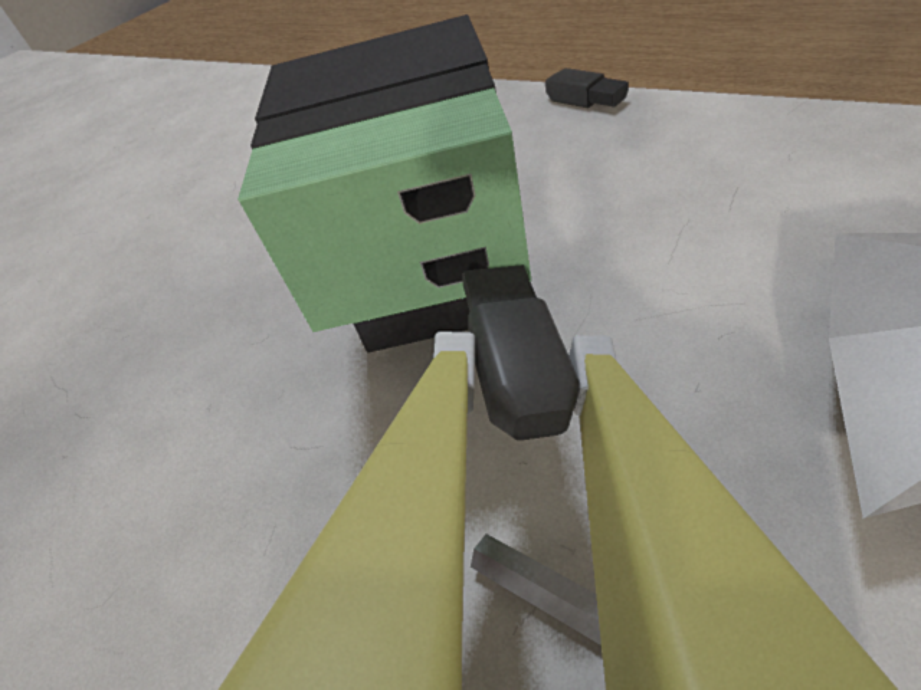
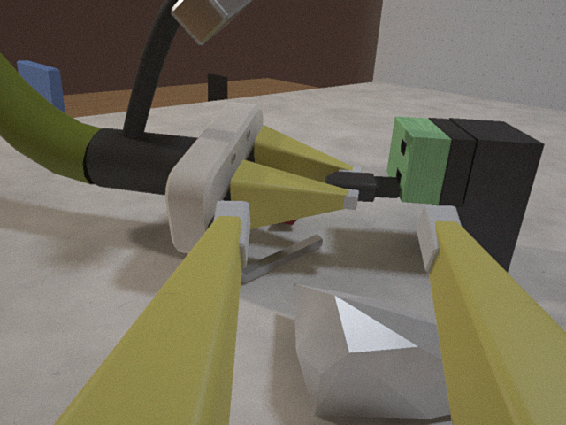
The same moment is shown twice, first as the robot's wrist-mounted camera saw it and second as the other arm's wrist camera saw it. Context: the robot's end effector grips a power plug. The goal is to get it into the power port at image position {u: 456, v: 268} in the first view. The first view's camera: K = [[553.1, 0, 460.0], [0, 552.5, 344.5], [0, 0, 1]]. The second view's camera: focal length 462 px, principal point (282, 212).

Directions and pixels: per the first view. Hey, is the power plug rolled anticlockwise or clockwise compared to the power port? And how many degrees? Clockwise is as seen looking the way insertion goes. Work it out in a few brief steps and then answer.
Across its tip, its midline runs from (462, 283) to (521, 276)
Matched to the power port, that would run from (463, 287) to (521, 272)
So it's rolled about 11° clockwise
Answer: 11 degrees clockwise

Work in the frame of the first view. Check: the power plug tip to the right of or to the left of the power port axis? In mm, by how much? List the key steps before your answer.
Tip at (492, 280), power port at (456, 268)
Gap along the axis ≈ 1.4 mm
Pushed straight in, it lands at (491, 276)
Its miss has a component of 32.7 px to the right
Scale that way ≈ 3.94 px/mm
Offset = 32.7 / 3.94 = 8.3 mm
Answer: 8.3 mm right

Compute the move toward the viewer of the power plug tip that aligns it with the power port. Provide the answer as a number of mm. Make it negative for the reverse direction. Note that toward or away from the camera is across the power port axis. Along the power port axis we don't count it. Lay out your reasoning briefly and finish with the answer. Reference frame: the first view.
The first view: tip at (492, 280), power port at (456, 268)
The second view: tip at (397, 188), power port at (398, 177)
Let g be the gap along the axis, d the offset away from the first view's camera, and s the offset to the right in the first view
s ≈ 8.3 mm
In the first view it looks 4.5 mm out along the axis: 0.62 g + 0.78 d - 0.04 s = 4.5
In the second view it looks 0.1 mm out along the axis: 0.98 g + 0.07 d - 0.2 s = 0.1
Solving: g = 1.4 mm, d = 5.1 mm
Answer: +5.1

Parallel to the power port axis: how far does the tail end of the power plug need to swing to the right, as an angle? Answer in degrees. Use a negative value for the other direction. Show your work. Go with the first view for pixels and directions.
Tip at (492, 280)
30 mm back along its center line: (521, 365)
If it were straight, that would be at (514, 366)
The difference has a component of 7.0 px to the right
At about 4.61 px/mm, that's 7.0 / 4.61 = 1.5 mm
Its tail end leans asin(1.5 / 30) = 3° that way, so its tip points to the left
Answer: -3

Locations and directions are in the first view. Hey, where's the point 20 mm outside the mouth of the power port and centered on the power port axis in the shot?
(466, 323)

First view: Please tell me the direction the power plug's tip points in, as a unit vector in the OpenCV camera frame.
[-0.17, -0.70, 0.69]

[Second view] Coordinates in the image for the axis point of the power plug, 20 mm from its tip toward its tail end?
(366, 187)

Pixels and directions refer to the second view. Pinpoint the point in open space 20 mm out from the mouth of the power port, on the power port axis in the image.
(368, 175)

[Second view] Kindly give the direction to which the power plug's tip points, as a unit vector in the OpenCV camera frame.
[1.00, 0.05, 0.02]

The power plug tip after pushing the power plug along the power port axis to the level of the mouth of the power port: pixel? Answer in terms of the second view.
(399, 188)
